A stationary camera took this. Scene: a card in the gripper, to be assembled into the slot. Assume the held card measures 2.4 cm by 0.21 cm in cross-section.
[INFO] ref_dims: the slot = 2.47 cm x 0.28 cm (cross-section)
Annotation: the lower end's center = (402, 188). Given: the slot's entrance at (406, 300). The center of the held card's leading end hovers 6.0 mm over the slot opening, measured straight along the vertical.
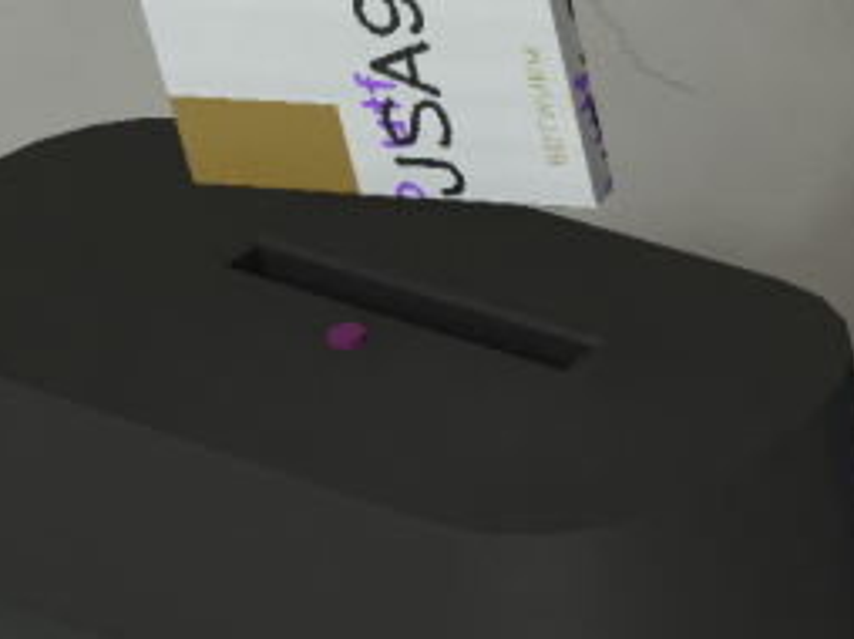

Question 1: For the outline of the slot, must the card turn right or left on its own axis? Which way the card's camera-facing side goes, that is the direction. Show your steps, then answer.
Across its lower end, its midline runs from (204, 175) to (606, 201)
Matched to the slot, that would run from (240, 147) to (572, 231)
So it's rolled about 16° right
=> left

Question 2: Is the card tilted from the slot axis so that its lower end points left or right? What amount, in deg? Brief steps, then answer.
Lower end at (402, 188)
10 mm back along its center line: (355, 12)
If it were straight, that would be at (364, 11)
The difference has a component of 8.4 px left
At about 19.72 px/mm, that's 8.4 / 19.72 = 0.4 mm
Its upper end leans asin(0.4 / 10) = 2° that way, so its lower end points right
=> right, 2°
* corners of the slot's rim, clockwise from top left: (222, 260), (257, 238), (598, 341), (563, 366)
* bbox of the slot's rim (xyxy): [222, 238, 598, 366]
